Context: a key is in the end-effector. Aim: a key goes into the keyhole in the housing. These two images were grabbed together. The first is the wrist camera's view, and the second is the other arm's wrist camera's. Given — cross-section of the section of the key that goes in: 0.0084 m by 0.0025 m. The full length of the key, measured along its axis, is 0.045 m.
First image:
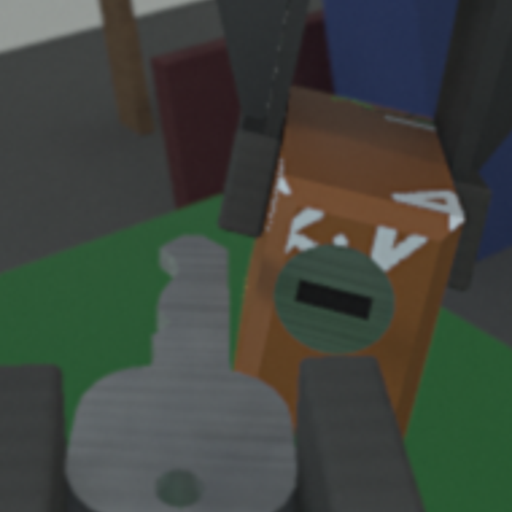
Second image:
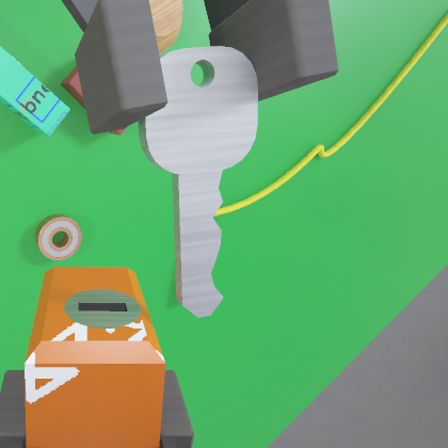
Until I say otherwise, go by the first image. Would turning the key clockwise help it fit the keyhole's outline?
Yes.
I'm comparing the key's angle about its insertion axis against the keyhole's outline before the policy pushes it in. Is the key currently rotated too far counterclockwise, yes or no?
Yes.
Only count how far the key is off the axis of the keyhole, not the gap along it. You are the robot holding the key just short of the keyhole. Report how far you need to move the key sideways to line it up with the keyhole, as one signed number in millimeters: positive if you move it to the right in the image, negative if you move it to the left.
+18 mm
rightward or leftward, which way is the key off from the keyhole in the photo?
leftward
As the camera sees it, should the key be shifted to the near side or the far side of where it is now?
the far side
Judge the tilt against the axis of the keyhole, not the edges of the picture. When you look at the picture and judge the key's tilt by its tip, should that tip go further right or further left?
The tip should go further right.
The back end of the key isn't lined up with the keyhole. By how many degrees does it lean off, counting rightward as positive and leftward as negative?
+6°
